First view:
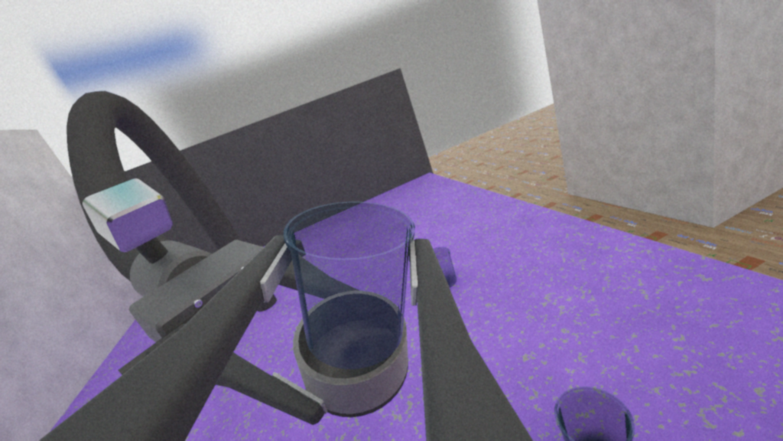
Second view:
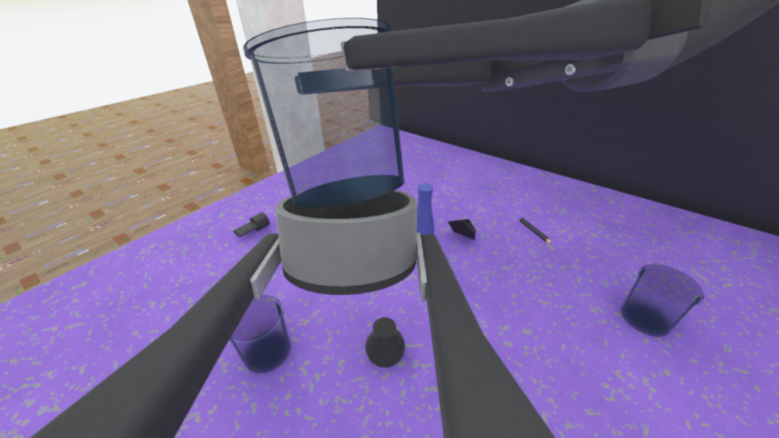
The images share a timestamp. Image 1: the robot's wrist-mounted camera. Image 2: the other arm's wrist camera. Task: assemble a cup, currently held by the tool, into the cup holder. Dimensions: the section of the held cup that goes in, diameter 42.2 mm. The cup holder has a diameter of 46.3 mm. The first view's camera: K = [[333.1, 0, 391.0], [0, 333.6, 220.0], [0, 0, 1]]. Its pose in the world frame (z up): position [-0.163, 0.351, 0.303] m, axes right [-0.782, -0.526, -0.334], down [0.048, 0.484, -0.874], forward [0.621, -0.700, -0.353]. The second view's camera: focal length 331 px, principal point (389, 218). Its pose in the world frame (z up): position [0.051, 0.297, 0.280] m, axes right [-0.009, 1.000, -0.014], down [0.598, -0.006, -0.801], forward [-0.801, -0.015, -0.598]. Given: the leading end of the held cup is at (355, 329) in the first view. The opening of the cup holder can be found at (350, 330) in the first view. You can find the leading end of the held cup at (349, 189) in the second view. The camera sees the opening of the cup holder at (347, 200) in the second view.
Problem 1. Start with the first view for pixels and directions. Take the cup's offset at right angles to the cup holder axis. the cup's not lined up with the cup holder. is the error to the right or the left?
to the right
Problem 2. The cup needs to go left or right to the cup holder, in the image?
Left
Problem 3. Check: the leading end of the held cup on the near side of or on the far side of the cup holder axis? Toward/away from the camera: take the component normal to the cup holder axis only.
near side
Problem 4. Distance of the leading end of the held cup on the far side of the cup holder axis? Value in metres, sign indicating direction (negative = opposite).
-0.003
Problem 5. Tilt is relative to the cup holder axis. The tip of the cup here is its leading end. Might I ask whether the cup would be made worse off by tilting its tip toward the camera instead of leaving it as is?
Yes
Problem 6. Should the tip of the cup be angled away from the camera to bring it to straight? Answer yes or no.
yes
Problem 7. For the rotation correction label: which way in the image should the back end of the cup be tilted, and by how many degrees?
Left, 5.6°
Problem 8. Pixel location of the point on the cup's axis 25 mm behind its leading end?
(353, 282)
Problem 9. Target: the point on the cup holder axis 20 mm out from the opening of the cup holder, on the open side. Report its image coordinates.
(344, 299)
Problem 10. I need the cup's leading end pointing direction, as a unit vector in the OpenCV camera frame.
[-0.01, 0.91, 0.42]
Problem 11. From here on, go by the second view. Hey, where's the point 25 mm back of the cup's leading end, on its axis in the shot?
(335, 122)
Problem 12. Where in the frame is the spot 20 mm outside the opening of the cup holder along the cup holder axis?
(345, 145)
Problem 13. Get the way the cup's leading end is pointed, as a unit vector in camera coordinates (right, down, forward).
[0.16, 0.94, 0.30]
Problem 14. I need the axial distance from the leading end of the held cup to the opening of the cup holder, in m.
0.003
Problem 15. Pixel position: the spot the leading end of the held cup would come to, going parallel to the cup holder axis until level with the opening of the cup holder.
(350, 198)
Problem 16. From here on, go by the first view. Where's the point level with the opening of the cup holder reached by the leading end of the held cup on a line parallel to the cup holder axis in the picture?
(356, 334)
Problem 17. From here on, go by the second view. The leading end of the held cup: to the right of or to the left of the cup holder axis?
right
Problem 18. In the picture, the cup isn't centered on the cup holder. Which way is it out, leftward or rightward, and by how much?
Rightward, 1 mm
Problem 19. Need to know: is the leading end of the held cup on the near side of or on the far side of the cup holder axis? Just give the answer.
far side
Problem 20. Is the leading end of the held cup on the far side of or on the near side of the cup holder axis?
far side
